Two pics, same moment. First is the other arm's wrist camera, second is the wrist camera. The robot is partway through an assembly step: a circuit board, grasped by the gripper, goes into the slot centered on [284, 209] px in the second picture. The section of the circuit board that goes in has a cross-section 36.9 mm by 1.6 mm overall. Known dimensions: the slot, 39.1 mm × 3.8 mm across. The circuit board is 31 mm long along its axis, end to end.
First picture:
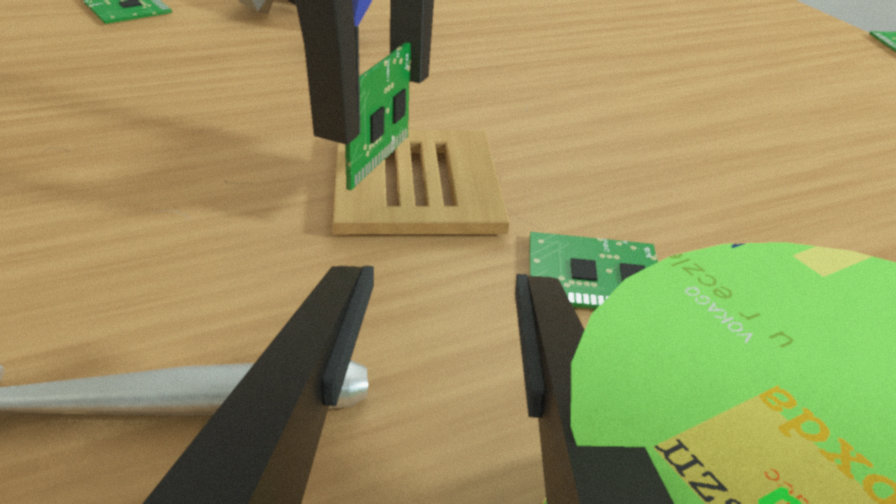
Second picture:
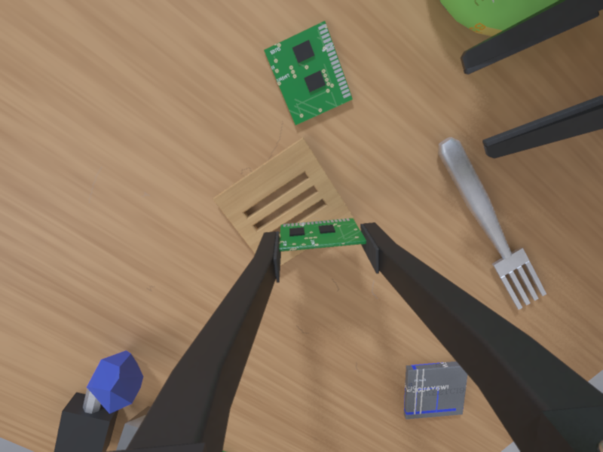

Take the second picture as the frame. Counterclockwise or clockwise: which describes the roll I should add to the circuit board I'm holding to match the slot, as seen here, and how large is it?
Counterclockwise, 28.3°.

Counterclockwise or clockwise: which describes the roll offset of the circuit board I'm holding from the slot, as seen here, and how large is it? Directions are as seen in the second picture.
Clockwise, 28.3°.

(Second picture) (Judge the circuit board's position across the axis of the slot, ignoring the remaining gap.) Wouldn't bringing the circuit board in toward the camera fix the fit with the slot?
Yes

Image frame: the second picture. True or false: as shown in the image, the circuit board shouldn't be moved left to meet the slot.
False

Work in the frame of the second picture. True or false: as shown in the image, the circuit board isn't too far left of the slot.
True

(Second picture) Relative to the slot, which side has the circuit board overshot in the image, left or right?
Right
